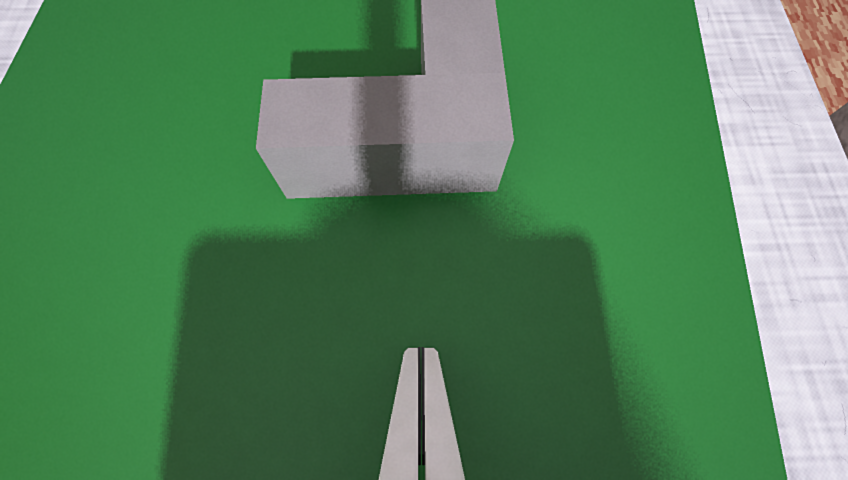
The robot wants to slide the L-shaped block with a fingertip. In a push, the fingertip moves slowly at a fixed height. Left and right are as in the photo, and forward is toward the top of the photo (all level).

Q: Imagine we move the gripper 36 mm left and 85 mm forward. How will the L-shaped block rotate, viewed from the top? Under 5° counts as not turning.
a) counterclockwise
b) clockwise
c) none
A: b

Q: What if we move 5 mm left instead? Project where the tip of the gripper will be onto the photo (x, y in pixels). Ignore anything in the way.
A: [403, 352]

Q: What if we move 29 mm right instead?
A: [515, 352]

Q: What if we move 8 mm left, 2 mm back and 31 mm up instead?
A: [388, 344]

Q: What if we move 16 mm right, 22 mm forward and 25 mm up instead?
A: [481, 258]

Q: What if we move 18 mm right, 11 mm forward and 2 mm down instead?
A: [478, 316]
